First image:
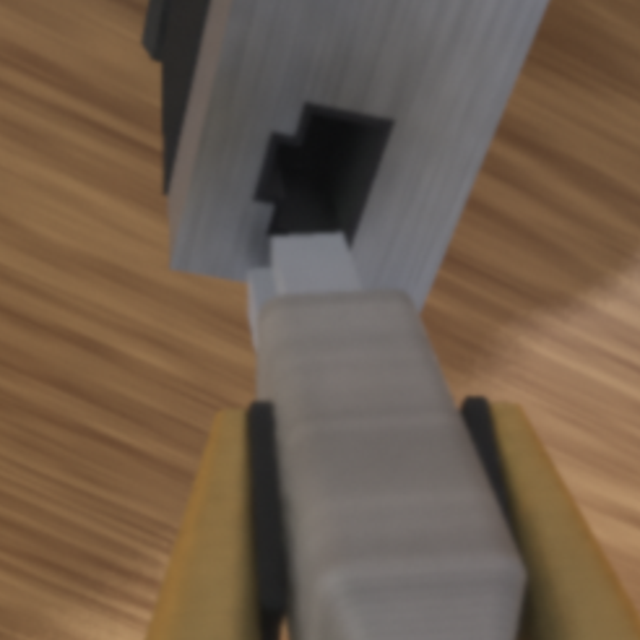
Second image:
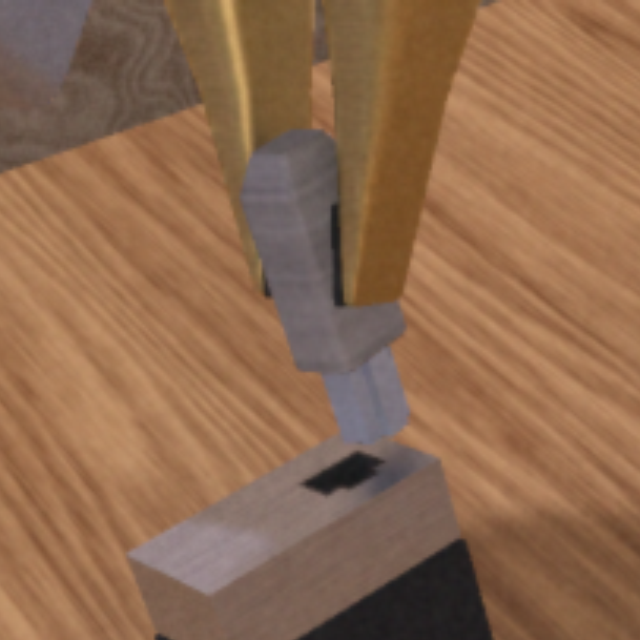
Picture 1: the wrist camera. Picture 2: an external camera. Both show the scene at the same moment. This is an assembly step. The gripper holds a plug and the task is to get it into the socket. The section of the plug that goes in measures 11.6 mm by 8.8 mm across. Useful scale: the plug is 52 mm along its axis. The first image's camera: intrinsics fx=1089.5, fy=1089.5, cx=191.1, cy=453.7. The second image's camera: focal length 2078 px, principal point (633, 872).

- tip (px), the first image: (304, 287)
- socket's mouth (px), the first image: (328, 179)
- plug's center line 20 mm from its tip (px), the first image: (339, 414)
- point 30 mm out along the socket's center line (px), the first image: (378, 361)
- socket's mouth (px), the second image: (342, 473)
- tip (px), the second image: (377, 429)
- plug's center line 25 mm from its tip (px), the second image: (335, 296)
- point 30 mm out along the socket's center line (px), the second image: (293, 315)
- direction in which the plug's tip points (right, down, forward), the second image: [0.21, 0.78, 0.59]
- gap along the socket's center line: 4.1 mm
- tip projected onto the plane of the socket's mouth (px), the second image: (383, 449)
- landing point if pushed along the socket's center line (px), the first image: (300, 265)

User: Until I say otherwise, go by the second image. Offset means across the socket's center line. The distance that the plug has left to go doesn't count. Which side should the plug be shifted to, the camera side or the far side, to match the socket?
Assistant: The camera side, 4.7 mm.

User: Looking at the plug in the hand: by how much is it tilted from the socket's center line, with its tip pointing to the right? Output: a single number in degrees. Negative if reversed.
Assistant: 1

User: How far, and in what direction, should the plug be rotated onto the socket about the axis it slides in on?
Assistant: 14 degrees clockwise

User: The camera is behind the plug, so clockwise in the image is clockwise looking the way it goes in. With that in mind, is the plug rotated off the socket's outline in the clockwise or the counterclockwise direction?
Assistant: It's rotated off in the counterclockwise direction.

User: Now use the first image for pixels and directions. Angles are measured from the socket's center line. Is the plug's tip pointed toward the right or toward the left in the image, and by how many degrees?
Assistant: Toward the left, 2°

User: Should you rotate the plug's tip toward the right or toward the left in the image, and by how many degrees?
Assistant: Toward the right, 2°
